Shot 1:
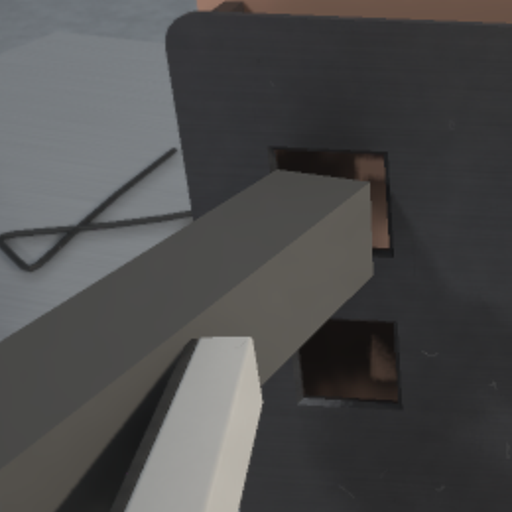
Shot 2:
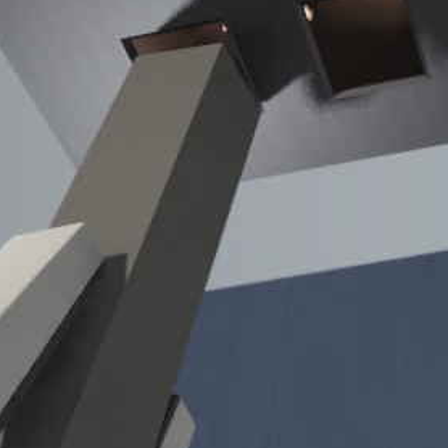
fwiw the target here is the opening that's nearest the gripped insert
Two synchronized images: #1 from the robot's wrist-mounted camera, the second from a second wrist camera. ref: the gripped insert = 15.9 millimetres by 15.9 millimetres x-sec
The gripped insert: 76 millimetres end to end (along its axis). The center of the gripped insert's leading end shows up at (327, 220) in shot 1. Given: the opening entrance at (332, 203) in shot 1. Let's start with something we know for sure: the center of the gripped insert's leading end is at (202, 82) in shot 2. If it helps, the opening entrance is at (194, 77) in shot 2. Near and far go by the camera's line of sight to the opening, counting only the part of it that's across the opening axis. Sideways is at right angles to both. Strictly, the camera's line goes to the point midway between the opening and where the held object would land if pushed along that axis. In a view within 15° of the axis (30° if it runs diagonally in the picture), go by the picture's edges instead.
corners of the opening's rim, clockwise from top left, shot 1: (273, 151), (382, 156), (388, 253), (284, 247)
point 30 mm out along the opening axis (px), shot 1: (272, 305)
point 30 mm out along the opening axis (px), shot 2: (138, 172)
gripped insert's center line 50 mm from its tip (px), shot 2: (103, 325)
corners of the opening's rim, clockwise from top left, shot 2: (126, 42), (221, 23), (258, 109), (170, 126)
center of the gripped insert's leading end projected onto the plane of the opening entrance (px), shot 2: (205, 76)
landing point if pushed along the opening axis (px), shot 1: (331, 214)
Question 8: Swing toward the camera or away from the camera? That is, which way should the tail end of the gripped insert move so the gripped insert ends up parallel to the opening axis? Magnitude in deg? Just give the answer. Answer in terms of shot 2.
toward, 12°
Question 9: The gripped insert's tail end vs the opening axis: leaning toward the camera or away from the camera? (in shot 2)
away
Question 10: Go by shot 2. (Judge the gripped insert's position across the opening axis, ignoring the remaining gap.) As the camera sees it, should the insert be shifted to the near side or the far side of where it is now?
the far side
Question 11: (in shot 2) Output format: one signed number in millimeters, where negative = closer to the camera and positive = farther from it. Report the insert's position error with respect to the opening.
-1.3
